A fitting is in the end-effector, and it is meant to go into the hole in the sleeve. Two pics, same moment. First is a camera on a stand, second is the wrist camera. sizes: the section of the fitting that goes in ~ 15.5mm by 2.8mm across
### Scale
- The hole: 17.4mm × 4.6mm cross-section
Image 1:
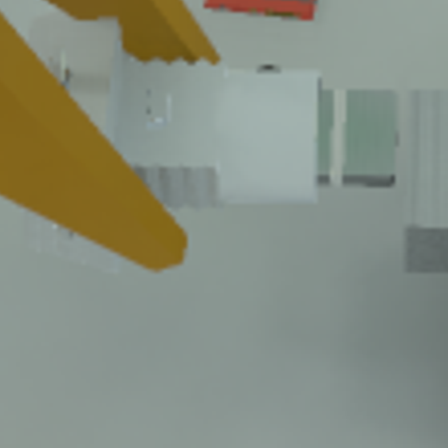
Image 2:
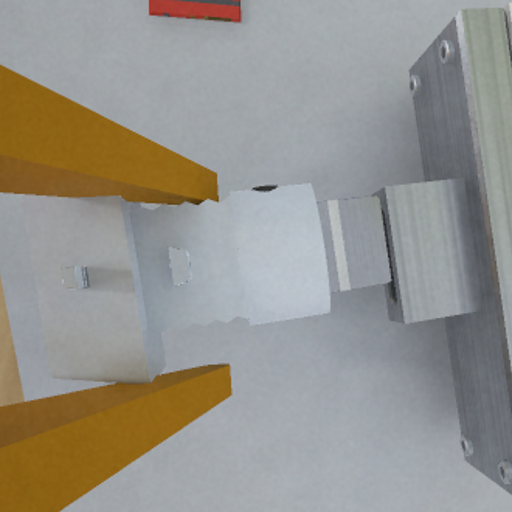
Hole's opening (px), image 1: [407, 180]
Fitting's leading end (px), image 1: [396, 138]
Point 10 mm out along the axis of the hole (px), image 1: [338, 179]
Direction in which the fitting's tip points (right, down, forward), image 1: [1.00, 0.02, 0.02]
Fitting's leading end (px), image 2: [383, 239]
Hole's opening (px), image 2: [387, 256]
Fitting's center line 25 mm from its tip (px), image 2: [238, 259]
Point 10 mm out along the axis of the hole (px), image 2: [334, 264]
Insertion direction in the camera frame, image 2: [0.95, -0.15, 0.27]
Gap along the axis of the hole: 1.7 mm
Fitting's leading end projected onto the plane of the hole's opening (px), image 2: [392, 238]
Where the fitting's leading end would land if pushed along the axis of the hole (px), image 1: [407, 138]
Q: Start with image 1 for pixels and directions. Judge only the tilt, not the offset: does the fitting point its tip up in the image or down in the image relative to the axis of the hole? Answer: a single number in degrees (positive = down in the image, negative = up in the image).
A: 0
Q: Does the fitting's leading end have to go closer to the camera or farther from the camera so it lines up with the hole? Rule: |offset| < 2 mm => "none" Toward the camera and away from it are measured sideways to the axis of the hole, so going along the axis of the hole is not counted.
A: Farther
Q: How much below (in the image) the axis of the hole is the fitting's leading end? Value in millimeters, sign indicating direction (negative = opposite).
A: -6.1
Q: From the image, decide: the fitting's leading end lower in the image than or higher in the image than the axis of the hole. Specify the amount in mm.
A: 6.1 mm higher
